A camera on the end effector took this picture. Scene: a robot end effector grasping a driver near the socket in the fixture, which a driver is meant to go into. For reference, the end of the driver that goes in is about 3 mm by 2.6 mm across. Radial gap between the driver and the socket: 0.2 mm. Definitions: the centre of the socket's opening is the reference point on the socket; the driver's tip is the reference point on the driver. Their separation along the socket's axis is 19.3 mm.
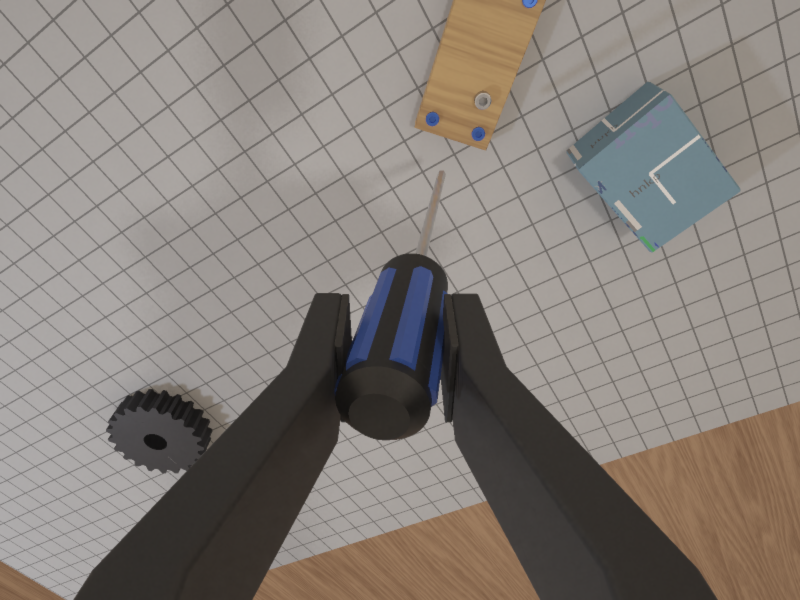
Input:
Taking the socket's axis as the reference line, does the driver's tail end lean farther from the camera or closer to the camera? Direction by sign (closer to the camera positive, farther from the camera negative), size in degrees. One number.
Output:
+3
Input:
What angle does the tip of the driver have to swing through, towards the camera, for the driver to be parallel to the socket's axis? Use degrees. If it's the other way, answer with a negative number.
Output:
+3
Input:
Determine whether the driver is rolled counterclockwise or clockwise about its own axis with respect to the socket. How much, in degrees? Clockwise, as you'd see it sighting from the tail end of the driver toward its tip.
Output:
Hard to tell from this view: somewhere between 1° clockwise and 28° counterclockwise. A closer look or another angle would help.
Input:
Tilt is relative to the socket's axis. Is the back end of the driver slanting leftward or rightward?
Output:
It slants leftward.
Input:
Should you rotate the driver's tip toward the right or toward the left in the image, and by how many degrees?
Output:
Toward the left, 5°
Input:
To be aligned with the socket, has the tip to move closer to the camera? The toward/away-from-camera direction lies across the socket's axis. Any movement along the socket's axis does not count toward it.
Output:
yes
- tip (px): [441, 173]
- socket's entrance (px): [483, 101]
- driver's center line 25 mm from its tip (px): [435, 198]
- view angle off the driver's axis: 18°
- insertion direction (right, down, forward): [0.05, -0.55, 0.84]
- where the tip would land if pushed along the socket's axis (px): [440, 156]
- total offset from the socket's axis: 25 mm
